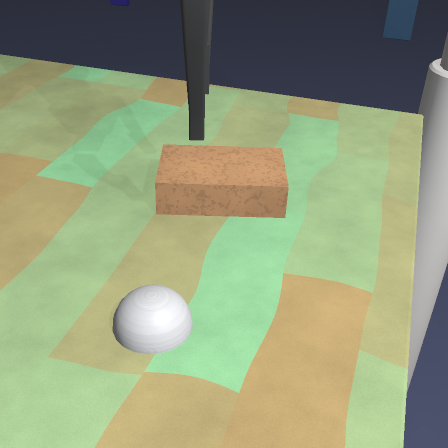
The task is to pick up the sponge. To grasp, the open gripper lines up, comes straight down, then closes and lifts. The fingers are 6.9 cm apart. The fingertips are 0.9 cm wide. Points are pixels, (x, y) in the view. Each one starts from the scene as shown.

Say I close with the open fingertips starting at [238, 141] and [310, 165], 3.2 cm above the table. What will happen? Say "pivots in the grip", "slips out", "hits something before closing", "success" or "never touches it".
never touches it

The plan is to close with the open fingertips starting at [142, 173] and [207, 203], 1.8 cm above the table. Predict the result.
It slips out as the fingers close.
